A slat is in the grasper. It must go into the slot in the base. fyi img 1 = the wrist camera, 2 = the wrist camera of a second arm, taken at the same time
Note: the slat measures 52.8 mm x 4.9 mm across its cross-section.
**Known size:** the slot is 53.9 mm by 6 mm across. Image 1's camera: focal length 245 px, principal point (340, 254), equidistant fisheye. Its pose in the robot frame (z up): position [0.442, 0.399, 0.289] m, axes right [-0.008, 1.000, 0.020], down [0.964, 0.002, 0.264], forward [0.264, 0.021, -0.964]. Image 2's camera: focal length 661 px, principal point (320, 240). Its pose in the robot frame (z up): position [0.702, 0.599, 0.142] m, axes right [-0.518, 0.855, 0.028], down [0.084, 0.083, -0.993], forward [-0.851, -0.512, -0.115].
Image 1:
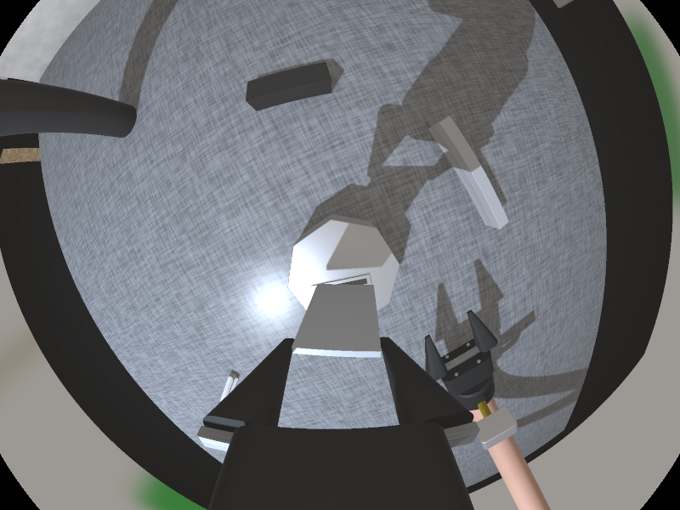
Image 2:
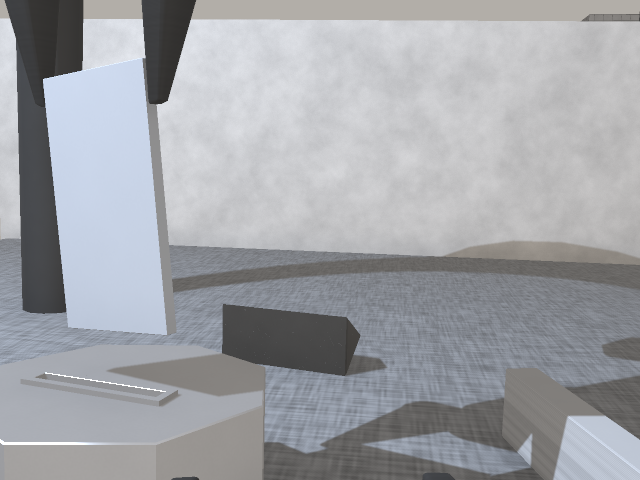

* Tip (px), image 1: (345, 286)
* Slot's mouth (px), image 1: (341, 286)
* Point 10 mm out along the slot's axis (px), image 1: (341, 290)
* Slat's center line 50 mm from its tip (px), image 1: (341, 313)
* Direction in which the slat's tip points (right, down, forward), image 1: [0.08, -0.29, 0.96]
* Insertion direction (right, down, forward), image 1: [-0.02, -0.26, 0.96]
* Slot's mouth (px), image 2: (98, 384)
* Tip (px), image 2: (120, 330)
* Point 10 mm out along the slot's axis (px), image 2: (97, 358)
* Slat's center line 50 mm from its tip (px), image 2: (107, 198)
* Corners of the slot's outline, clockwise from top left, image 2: (34, 377), (45, 372), (165, 391), (155, 396)
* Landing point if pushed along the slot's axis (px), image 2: (120, 380)
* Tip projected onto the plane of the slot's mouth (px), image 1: (344, 279)
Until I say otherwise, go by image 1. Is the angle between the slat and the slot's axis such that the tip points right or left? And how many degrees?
Right, 6°
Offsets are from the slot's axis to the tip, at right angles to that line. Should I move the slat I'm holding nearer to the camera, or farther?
I should move it farther.
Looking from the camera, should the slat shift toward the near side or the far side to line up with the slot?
Far side
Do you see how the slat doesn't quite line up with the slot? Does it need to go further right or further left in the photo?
It needs to go further left.
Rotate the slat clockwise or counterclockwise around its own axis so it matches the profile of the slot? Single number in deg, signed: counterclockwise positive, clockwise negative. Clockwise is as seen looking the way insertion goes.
12
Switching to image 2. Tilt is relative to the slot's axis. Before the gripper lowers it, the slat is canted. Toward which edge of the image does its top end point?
Left
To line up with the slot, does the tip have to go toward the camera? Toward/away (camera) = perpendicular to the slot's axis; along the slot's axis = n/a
Yes
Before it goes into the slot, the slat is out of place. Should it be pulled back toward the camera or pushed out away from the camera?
Pulled back
